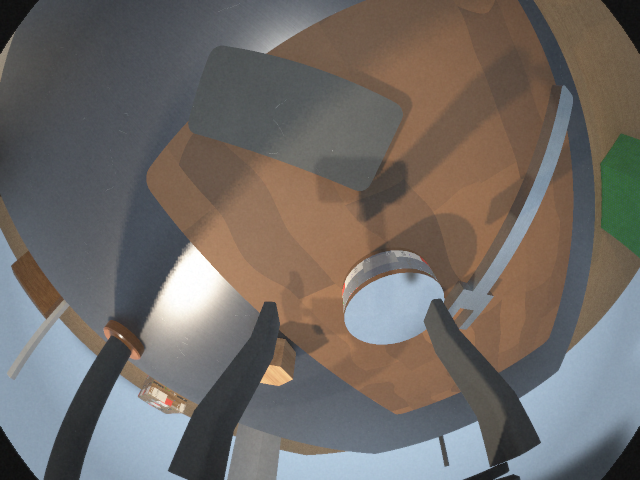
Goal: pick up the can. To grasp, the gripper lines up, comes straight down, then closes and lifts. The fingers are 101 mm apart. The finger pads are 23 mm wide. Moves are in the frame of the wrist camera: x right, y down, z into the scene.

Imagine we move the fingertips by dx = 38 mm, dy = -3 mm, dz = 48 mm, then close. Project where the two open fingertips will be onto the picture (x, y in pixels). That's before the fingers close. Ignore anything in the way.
(332, 294) and (441, 290)

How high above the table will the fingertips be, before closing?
13 mm

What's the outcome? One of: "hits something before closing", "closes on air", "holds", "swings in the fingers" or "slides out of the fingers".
holds
